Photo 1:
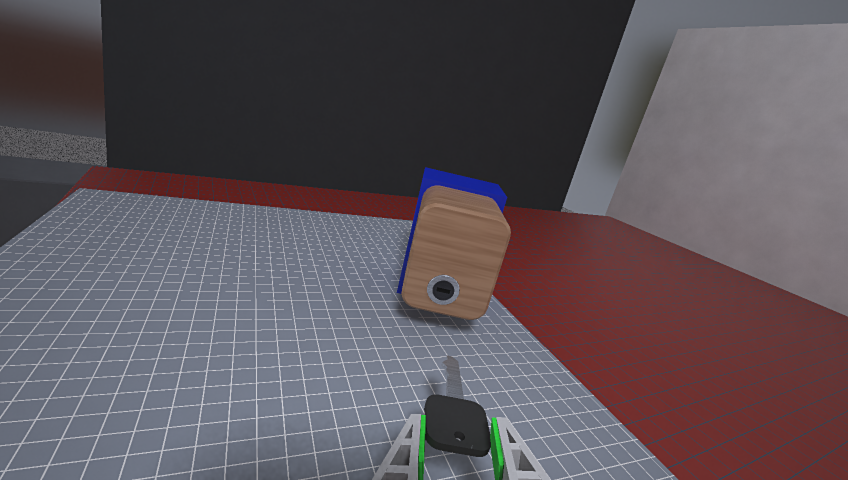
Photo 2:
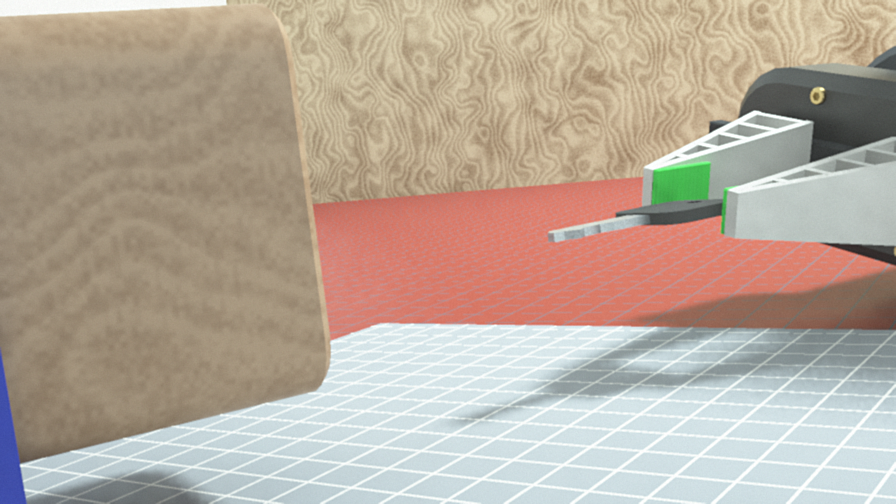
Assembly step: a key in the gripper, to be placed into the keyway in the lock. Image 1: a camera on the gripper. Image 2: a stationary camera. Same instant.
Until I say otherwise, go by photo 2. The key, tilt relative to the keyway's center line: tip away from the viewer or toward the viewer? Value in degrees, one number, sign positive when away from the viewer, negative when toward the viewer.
-3
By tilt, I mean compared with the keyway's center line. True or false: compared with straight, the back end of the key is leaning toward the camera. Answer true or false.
false
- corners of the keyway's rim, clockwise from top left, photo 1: (437, 287), (450, 290), (449, 293), (436, 291)
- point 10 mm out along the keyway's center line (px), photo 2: (327, 278)
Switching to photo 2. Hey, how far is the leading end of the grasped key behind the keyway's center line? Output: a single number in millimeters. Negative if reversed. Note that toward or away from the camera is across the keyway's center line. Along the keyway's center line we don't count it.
2.4
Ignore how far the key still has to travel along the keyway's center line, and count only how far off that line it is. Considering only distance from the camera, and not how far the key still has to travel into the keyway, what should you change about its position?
Move it closer to the camera
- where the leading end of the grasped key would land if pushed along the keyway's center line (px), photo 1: (446, 292)
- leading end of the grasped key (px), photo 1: (448, 357)
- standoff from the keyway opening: 68.2 mm
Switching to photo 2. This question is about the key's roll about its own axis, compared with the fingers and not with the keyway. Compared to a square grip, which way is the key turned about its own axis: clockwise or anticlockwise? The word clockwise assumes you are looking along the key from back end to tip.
clockwise
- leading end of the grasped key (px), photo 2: (551, 237)
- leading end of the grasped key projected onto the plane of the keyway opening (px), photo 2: (277, 290)
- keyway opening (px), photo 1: (443, 290)
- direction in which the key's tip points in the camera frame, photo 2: [-0.82, 0.17, -0.54]
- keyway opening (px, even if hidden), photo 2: (281, 287)
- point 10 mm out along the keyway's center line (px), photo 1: (443, 297)
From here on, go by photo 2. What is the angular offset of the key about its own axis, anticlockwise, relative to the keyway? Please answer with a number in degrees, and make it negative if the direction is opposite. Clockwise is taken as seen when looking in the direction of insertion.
-1
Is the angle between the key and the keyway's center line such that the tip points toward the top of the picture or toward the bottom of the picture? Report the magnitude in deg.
down, 1°
